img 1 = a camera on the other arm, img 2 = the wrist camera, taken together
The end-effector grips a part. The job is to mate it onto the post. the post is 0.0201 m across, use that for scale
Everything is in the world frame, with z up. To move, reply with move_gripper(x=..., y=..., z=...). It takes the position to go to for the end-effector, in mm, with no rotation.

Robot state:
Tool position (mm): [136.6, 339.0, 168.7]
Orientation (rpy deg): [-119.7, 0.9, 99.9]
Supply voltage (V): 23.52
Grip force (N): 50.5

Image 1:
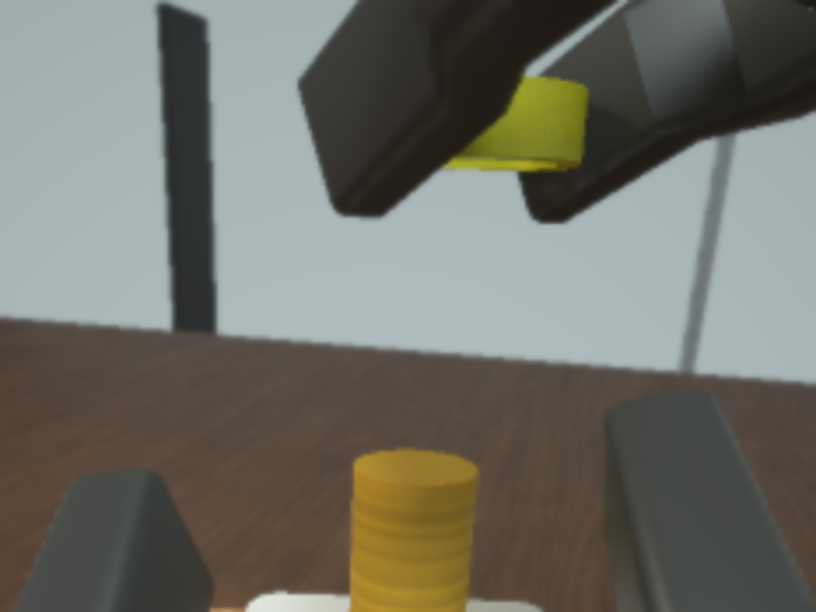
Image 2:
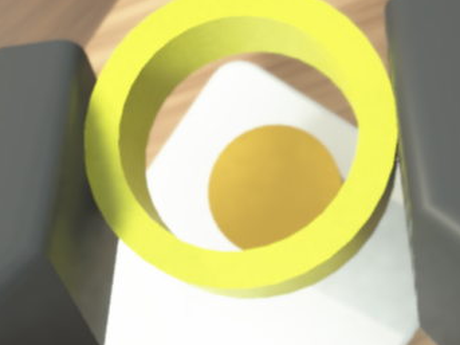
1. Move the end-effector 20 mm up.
move_gripper(x=136.6, y=339.0, z=188.7)
